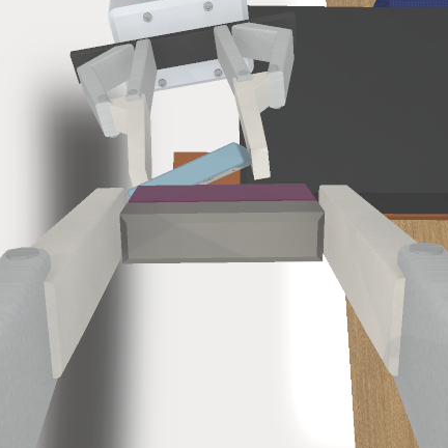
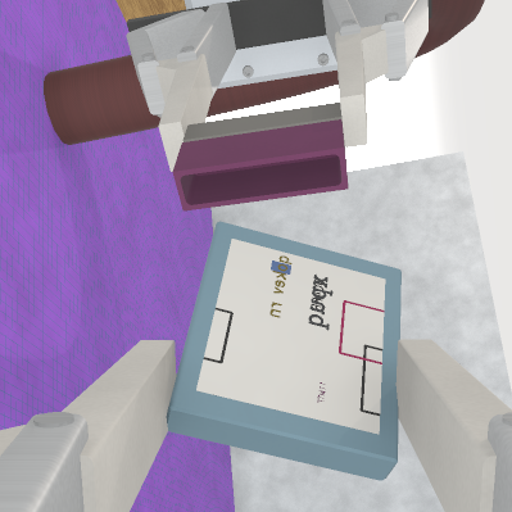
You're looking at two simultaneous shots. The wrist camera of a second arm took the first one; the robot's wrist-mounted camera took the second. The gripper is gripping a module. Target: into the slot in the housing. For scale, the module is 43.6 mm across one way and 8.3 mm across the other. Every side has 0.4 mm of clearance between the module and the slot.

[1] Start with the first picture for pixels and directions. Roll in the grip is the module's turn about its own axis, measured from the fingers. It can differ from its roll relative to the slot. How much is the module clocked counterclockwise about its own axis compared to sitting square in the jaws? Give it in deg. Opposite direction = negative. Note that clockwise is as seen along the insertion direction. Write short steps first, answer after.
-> Across its leading end, its midline runs from (180, 167) to (188, 186)
Square in the fingers, that would run from (182, 166) to (186, 186)
So it's rolled about 14° clockwise
So: -14

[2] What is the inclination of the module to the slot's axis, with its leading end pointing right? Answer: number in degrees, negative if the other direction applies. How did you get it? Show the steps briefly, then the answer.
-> Leading end at (184, 176)
50 mm back along its center line: (203, 175)
If it were straight, that would be at (190, 155)
The difference has a component of 13.0 px right
At about 2.27 px/mm, that's 13.0 / 2.27 = 5.7 mm
Its rear end leans asin(5.7 / 50) = 7° that way, so its leading end points left
So: -7

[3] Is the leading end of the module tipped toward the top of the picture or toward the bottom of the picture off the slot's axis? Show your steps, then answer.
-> Leading end at (184, 176)
50 mm back along its center line: (203, 175)
If it were straight, that would be at (190, 155)
The difference has a component of 19.2 px toward the bottom of the picture
At about 2.26 px/mm, that's 19.2 / 2.26 = 8.5 mm
Its rear end leans asin(8.5 / 50) = 10° that way, so its leading end points toward the top of the picture
So: Up

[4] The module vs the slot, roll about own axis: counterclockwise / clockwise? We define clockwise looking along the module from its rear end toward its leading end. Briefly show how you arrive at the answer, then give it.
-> Across its leading end, its midline runs from (180, 167) to (188, 186)
Matched to the slot, that would run from (184, 166) to (184, 186)
So it's rolled about 24° clockwise
So: Clockwise
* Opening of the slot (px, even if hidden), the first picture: (221, 205)
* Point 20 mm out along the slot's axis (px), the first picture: (221, 190)
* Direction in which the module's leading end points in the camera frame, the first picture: [-0.13, 0.10, -0.99]
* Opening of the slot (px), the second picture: (260, 180)
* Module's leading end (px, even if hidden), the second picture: (306, 257)
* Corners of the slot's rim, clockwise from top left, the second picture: (179, 176), (339, 153), (342, 184), (186, 205)
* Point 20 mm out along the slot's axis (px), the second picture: (256, 215)
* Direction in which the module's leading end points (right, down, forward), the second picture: [0.12, -0.78, 0.62]
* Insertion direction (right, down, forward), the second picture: [0.04, -0.65, 0.76]
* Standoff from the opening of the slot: 43.9 mm
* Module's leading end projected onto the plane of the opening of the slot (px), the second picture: (307, 173)
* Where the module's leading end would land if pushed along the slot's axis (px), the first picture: (176, 205)

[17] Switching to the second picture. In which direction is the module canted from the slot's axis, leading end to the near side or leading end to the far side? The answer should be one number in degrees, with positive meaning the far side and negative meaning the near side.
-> -11

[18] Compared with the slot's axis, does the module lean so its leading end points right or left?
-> Right
